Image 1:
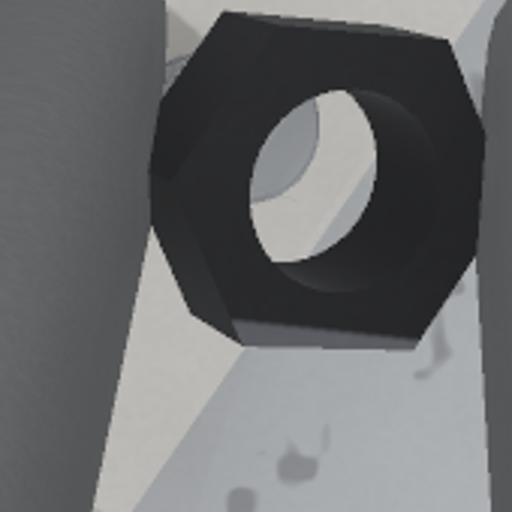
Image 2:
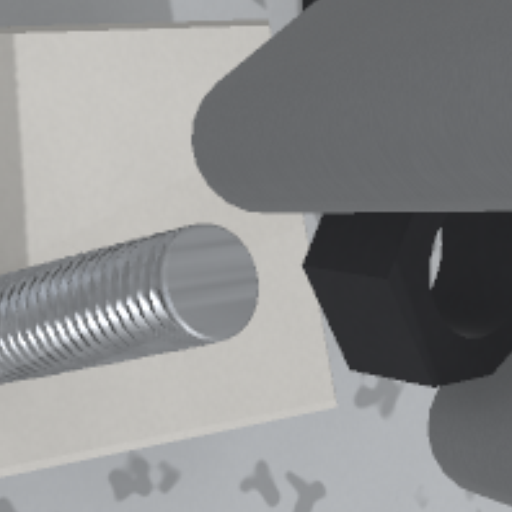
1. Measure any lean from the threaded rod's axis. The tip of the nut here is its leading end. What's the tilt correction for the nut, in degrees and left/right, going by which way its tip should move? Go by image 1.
14° right
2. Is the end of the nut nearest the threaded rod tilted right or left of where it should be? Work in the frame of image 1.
left
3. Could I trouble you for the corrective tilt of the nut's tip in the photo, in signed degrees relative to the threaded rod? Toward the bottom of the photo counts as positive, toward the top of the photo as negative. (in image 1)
+6°
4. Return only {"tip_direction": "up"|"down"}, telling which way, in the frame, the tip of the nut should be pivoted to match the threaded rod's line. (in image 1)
{"tip_direction": "down"}
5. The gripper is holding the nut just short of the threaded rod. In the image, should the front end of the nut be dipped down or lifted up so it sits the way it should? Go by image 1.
down
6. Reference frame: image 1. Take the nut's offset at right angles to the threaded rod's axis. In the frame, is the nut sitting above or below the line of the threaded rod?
Below
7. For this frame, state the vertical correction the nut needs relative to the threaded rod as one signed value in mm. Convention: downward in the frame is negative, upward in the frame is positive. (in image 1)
+1.7 mm
